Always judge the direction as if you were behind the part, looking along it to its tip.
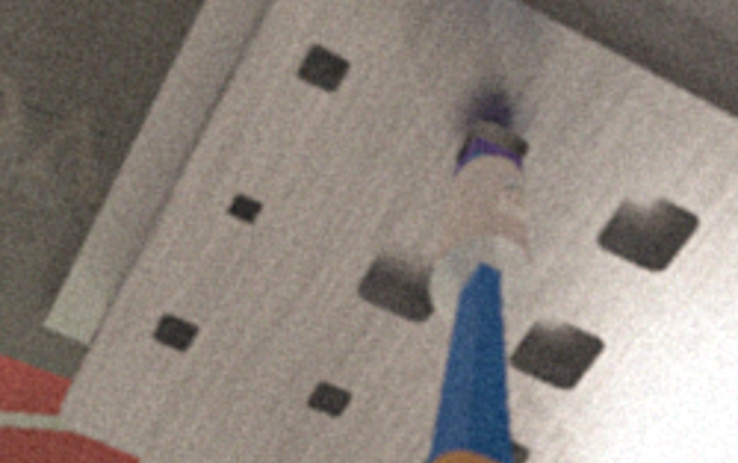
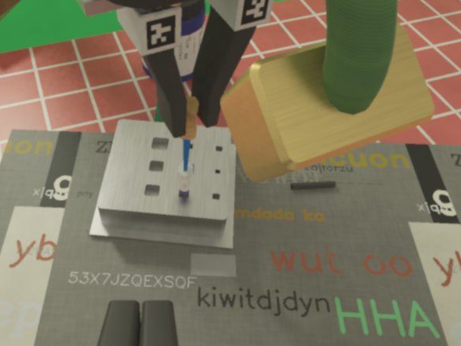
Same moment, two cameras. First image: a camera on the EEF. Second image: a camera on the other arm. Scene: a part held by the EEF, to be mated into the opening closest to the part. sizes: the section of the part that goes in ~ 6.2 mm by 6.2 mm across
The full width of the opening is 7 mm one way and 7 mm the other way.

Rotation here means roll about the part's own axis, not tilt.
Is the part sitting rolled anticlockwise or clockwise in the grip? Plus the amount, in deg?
30 degrees clockwise
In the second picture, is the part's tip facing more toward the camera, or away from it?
away
